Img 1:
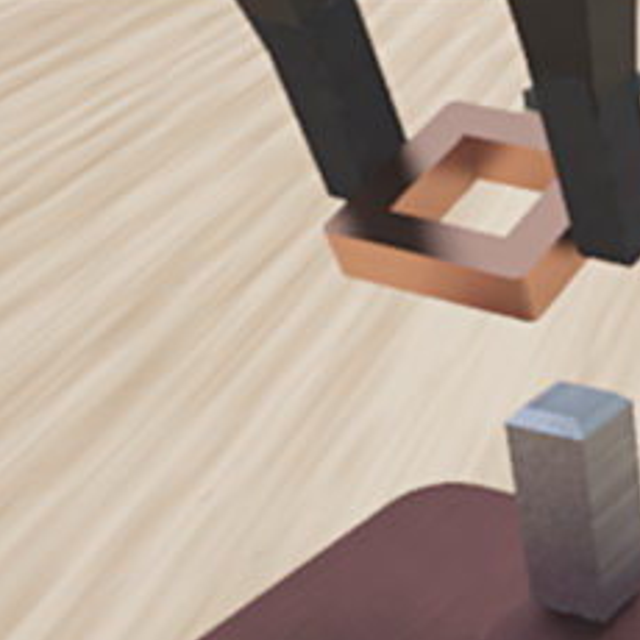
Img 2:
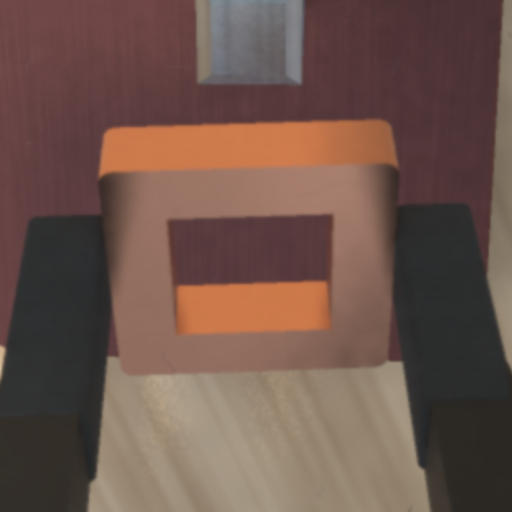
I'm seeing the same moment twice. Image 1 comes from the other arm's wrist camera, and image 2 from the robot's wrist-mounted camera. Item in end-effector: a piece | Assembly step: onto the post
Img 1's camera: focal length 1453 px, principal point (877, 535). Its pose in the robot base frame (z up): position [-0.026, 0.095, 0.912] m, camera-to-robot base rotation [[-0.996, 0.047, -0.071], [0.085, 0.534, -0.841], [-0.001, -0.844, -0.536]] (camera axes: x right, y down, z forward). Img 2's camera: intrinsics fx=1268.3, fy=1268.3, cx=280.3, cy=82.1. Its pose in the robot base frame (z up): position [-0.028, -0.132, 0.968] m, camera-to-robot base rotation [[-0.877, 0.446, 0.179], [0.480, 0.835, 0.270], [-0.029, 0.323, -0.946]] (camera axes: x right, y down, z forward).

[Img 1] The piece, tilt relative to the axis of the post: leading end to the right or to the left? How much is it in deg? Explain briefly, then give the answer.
Leading end at (498, 229)
10 mm back along its center line: (477, 163)
If it were straight, that would be at (487, 151)
The difference has a component of 11.1 px to the left
At about 8.43 px/mm, that's 11.1 / 8.43 = 1.3 mm
Its tail end leans asin(1.3 / 10) = 7° that way, so its leading end points to the right
Final answer: Right, 7°
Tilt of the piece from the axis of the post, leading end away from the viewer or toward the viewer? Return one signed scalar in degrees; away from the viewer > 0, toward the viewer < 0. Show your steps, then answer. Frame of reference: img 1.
If it were straight, the piece would be seen about 70° from end-on
It's seen about 54° from end-on
Its tail end leans 70 - 54 = 16° toward the viewer, so its leading end points away from the viewer
Final answer: 16
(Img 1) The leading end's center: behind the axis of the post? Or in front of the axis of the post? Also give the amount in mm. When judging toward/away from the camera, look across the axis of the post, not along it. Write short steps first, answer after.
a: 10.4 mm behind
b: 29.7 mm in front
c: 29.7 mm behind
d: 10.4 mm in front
Img 1: leading end at (498, 229), post at (567, 398)
Img 2: leading end at (250, 228), post at (248, 39)
Let g be the gap along the axis, d the offset away from img 1's camera, and s the offset to the right in img 1
s ≈ -6.0 mm
In img 1 it looks 22.1 mm out along the axis: 0.9 g + 0.44 d + 0.01 s = 22.1
In img 2 it looks 19.8 mm out along the axis: 0.3 g - 0.63 d - 0.72 s = 19.8
Solving: g = 29.7 mm, d = -10.4 mm
Final answer: d
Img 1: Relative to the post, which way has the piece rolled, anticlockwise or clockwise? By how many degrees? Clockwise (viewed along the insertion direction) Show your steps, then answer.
Across its leading end, its midline runs from (404, 207) to (597, 252)
Matched to the post, that would run from (404, 206) to (596, 253)
So it's rolled about 1° anticlockwise
Final answer: Anticlockwise, 1°
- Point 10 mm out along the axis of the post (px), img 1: (559, 335)
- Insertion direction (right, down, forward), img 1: [0.00, 0.84, 0.54]
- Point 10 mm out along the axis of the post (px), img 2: (243, 63)
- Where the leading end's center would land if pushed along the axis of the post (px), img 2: (262, 128)
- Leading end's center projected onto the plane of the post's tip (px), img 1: (529, 437)
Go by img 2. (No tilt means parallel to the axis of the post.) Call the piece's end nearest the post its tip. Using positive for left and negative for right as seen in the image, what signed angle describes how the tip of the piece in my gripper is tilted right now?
6°
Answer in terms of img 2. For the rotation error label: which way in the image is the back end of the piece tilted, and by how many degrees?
Right, 6°
